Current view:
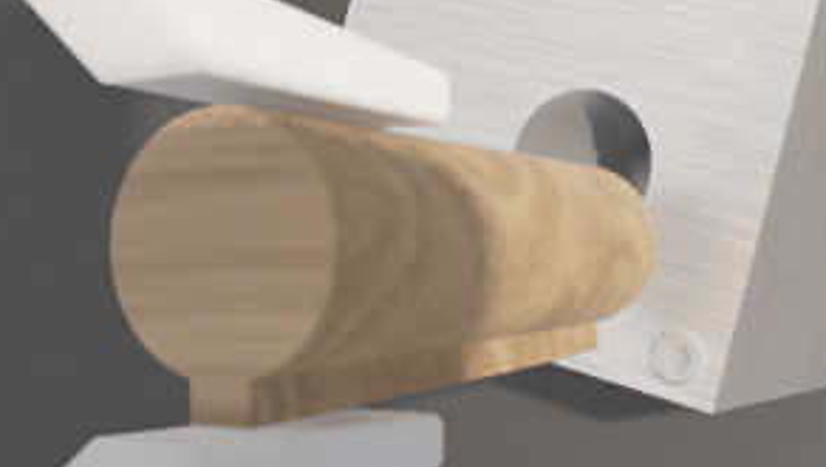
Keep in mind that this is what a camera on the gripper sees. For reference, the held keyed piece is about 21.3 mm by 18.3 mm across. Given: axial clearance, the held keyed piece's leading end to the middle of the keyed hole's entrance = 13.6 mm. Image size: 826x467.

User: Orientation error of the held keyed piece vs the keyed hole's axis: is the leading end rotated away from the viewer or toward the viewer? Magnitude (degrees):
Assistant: Away, 6°
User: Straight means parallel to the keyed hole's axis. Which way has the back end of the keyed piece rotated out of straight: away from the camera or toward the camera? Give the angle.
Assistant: Toward the camera, 6°
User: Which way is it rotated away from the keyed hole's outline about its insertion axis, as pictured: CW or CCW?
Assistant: CCW
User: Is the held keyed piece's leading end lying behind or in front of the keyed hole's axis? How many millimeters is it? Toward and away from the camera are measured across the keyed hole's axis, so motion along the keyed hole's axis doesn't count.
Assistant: In front, 8.1 mm
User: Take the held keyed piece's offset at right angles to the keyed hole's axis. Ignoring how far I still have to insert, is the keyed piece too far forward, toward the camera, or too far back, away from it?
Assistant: It's too far forward.
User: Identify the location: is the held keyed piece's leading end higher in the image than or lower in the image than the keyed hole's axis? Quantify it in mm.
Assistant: Lower, 9.5 mm
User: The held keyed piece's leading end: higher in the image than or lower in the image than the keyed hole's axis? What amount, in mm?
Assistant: Lower, 9.5 mm
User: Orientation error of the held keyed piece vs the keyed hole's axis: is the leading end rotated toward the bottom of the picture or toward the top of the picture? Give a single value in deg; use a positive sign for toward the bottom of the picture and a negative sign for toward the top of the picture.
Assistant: -1
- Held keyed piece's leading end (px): (578, 244)
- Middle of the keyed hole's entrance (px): (580, 165)
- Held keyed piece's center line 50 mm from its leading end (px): (371, 244)
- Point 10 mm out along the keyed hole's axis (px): (545, 157)
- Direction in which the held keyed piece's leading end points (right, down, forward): [0.26, -0.05, 0.96]
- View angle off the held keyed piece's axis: 19°
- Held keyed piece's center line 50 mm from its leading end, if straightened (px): (320, 219)
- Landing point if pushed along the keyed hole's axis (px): (625, 249)
